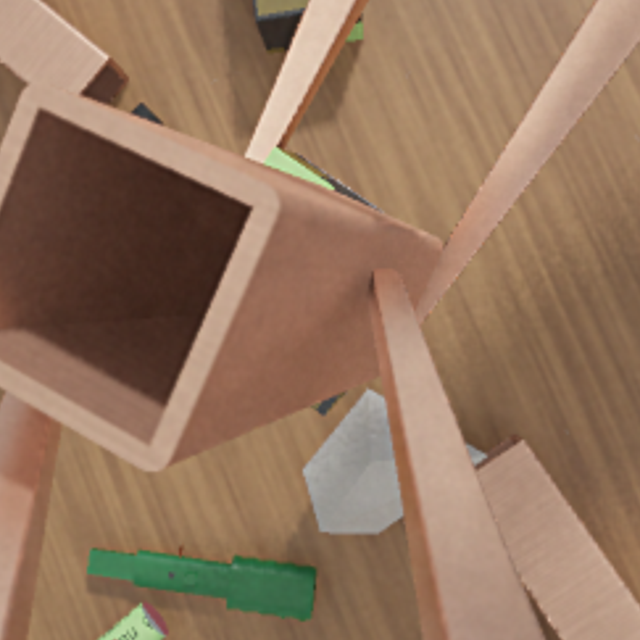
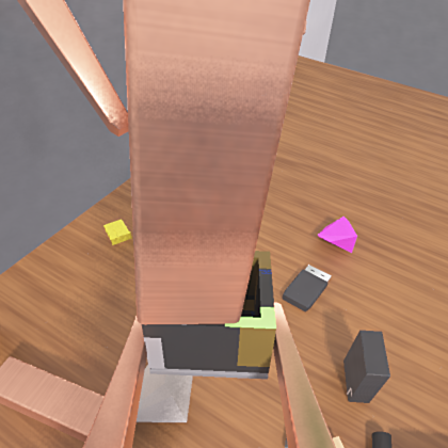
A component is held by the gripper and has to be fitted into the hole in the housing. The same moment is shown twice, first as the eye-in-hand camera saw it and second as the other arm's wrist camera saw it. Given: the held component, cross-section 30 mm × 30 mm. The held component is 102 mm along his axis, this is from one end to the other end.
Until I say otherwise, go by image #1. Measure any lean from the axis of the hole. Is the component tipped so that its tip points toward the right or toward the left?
Its tip points toward the right.

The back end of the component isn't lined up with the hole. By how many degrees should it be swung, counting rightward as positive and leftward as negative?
+5°

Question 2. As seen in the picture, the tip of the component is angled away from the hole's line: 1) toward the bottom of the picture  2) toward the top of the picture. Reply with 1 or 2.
1

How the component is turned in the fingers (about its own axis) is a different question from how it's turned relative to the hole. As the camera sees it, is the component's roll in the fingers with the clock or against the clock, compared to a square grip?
with the clock

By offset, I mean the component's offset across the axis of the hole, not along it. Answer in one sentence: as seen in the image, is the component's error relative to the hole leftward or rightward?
Its error is rightward.

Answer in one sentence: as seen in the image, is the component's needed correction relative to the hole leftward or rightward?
Its needed correction is leftward.

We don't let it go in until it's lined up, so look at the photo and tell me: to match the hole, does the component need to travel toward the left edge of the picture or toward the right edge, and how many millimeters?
Toward the left edge, 10 mm

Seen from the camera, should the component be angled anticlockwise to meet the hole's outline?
No

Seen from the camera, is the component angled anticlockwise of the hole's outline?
Yes

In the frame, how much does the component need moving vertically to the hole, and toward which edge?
1 mm, toward the bottom edge
